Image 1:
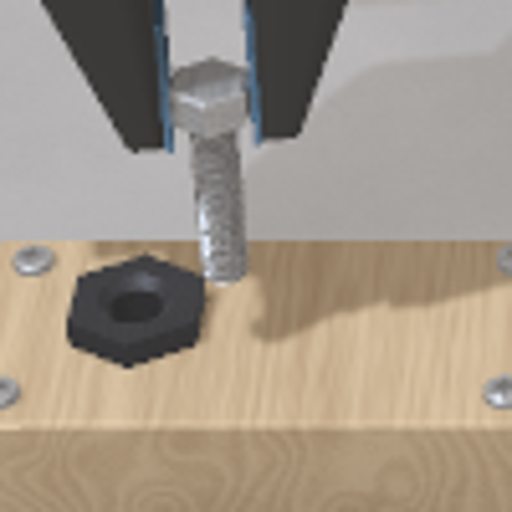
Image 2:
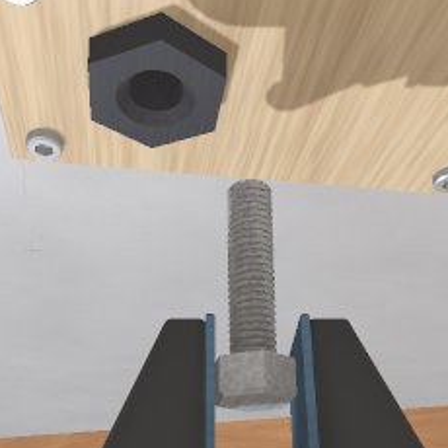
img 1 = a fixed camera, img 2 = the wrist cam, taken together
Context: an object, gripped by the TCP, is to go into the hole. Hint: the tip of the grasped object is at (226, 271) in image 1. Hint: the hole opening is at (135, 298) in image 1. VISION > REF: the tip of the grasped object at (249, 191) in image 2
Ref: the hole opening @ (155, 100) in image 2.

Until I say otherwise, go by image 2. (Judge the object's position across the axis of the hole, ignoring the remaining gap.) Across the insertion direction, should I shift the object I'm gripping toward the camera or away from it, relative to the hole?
I should shift it toward the camera.
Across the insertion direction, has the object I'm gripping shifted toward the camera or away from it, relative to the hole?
It has shifted away from the camera.
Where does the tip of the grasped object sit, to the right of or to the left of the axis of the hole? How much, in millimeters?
Right, 12 mm
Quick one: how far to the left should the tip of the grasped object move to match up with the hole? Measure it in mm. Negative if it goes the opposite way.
12
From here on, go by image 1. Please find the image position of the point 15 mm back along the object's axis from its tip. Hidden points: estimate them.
(217, 173)
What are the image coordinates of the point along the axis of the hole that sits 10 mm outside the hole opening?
(128, 235)
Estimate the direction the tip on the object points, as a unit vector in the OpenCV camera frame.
[0.02, 0.88, 0.47]
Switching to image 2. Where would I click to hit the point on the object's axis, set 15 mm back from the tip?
(251, 296)
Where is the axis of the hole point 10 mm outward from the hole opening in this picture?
(154, 170)
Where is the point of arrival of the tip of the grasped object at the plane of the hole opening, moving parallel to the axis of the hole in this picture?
(247, 137)
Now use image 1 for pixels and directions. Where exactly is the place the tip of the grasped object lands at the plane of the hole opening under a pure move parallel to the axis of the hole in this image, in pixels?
(230, 324)
